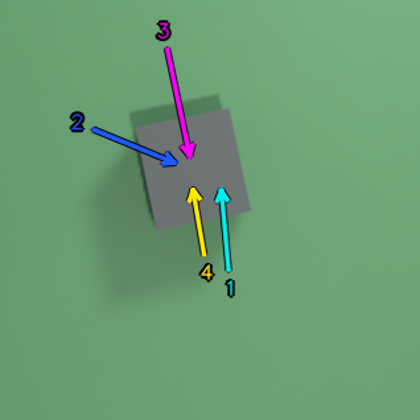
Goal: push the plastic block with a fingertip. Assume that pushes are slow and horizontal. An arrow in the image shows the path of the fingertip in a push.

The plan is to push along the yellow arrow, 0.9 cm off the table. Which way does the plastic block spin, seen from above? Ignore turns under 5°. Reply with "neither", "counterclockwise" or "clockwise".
neither

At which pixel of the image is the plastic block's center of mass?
(191, 170)

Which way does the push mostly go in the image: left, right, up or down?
up

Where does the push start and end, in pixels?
From (204, 254) to (192, 189)
